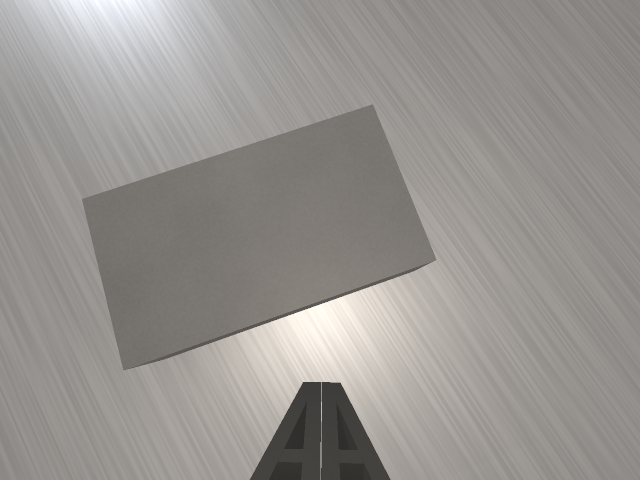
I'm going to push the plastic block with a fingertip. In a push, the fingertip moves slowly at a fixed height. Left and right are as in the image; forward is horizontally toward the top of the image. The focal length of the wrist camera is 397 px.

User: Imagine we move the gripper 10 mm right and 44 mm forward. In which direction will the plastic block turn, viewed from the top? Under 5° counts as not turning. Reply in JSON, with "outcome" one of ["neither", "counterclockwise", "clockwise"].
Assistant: {"outcome": "counterclockwise"}
